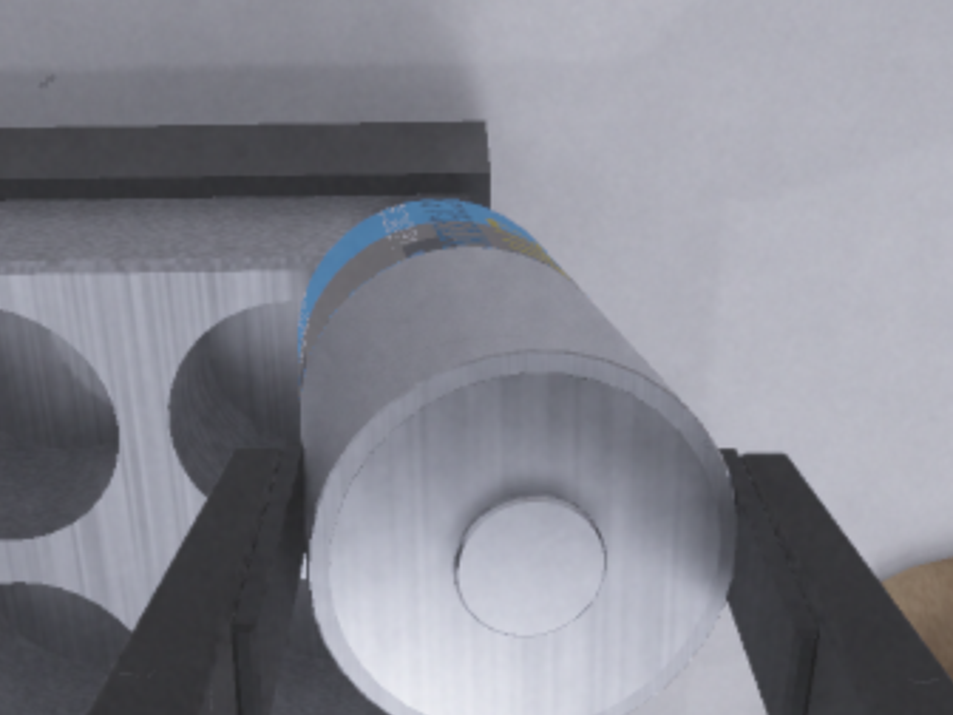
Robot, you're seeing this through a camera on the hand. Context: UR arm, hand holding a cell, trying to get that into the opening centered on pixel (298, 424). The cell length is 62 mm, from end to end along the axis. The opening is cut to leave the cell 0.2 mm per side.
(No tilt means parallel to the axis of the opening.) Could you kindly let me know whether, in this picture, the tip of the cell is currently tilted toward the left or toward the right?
The tip is tilted toward the left.
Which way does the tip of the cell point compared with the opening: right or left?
Left
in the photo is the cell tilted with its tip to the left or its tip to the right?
left
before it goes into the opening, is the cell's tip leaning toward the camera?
no
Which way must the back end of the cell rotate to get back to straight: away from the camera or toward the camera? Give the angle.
Away from the camera, 6°
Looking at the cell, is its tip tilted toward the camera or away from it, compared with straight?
away
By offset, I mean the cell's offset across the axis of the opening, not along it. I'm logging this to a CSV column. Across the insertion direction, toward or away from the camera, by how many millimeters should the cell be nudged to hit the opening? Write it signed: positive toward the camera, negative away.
-17.4
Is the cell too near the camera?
Yes
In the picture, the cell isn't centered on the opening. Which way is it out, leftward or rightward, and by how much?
Rightward, 14.9 mm
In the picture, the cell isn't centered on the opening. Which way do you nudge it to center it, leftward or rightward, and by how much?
Leftward, 14.9 mm
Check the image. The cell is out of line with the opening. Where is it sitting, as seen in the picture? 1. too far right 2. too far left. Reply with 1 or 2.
1
